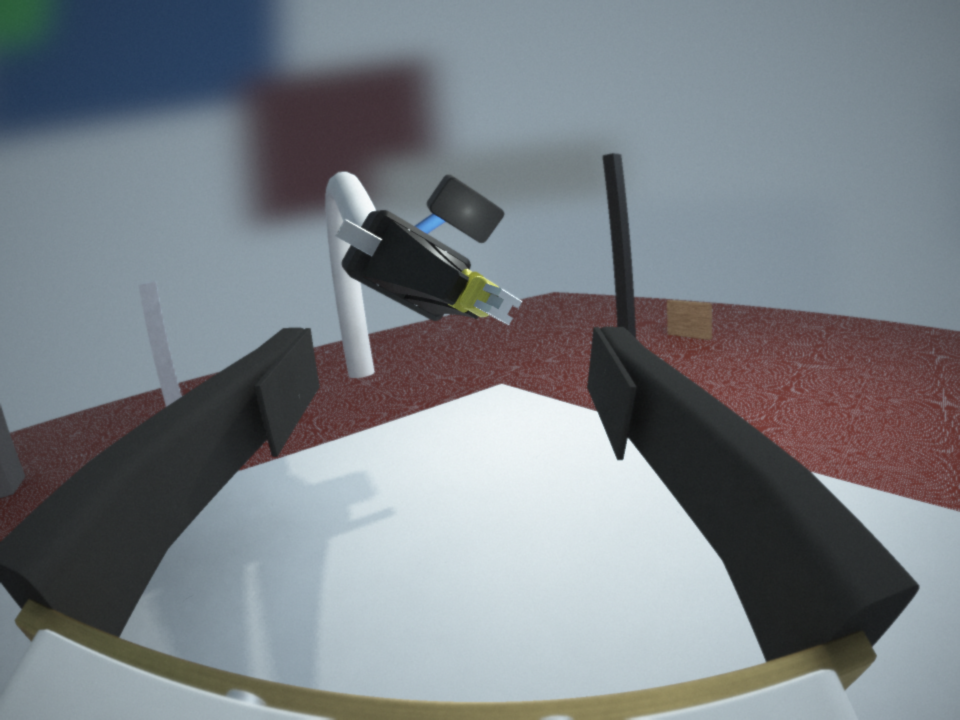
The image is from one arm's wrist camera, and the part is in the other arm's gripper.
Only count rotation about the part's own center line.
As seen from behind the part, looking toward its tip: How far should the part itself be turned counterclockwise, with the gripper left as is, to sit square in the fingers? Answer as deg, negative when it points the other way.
0
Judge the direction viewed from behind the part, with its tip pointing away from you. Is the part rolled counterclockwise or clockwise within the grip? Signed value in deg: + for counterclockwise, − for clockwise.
0
